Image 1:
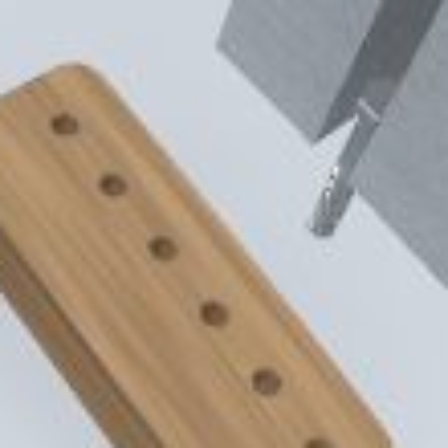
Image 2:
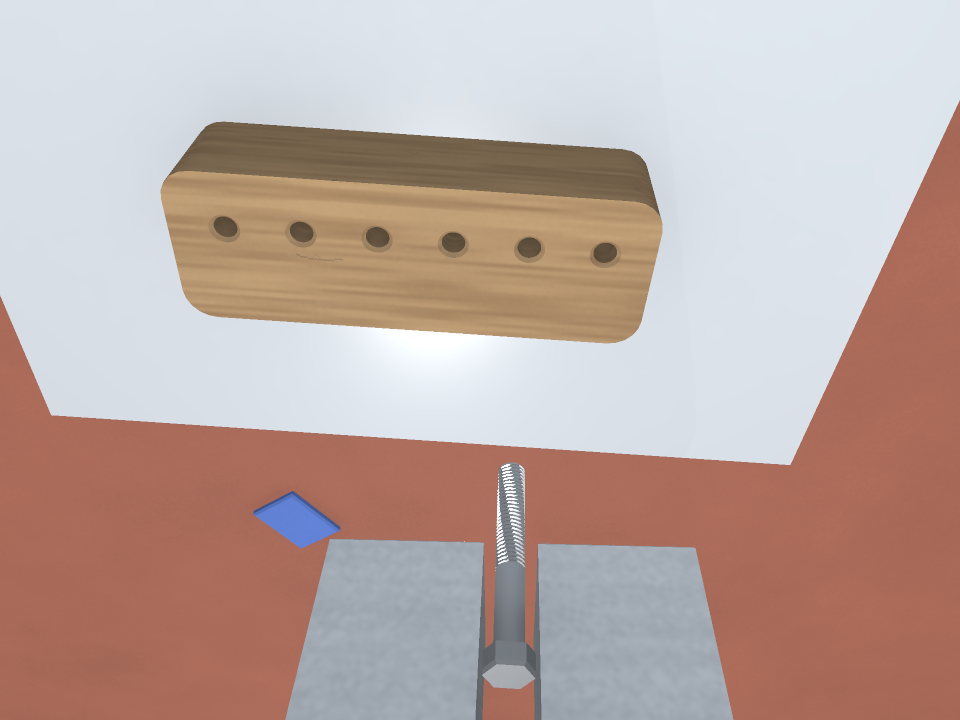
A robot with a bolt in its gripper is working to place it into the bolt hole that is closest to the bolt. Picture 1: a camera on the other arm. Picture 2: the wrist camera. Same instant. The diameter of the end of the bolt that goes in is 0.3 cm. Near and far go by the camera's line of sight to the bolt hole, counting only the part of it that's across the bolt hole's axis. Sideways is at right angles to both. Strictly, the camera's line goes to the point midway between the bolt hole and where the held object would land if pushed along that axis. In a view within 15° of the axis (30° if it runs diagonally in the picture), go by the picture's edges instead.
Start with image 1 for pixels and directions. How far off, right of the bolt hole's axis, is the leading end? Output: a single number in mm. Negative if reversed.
-3.2
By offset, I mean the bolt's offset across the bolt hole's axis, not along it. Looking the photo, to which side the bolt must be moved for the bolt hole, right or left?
Right
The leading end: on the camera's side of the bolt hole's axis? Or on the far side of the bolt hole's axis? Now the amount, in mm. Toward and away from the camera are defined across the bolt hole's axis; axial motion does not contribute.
Camera's side, 2.1 mm
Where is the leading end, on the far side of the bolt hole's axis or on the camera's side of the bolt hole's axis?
Camera's side
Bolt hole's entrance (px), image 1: [268, 380]
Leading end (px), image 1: [320, 226]
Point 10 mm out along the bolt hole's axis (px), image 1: [286, 348]
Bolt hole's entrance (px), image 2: [529, 249]
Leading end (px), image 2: [511, 470]
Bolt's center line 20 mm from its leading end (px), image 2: [509, 635]
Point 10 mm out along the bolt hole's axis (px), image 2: [529, 288]
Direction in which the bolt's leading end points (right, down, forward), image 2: [0.04, -0.65, 0.76]
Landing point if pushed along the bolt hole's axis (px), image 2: [514, 267]
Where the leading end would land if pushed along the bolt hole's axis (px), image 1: [239, 381]
